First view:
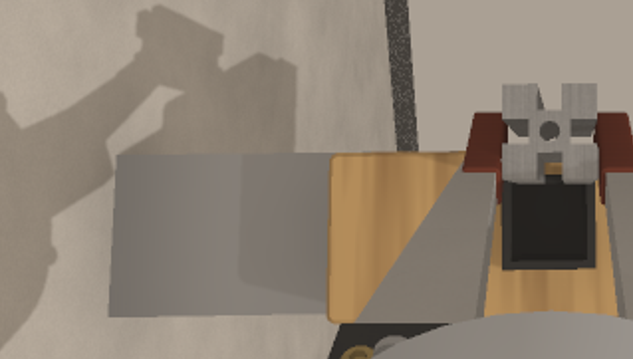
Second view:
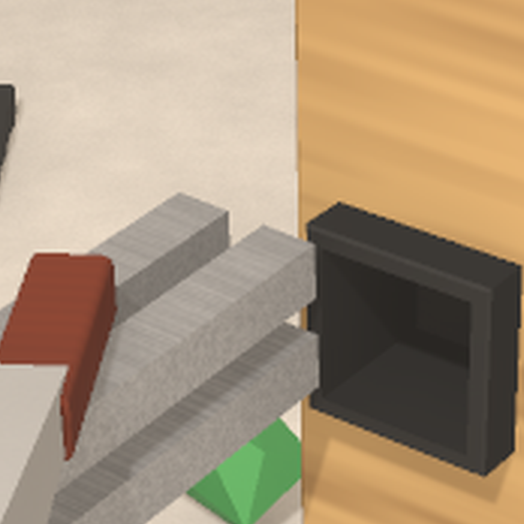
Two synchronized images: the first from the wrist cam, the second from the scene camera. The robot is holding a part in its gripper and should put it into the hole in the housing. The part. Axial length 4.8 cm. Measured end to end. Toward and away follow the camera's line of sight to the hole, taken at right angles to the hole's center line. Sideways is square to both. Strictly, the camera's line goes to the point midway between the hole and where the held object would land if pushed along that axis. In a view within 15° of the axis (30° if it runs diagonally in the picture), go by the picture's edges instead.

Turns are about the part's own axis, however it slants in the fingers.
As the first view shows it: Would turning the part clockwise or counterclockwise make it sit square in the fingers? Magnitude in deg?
0.0°
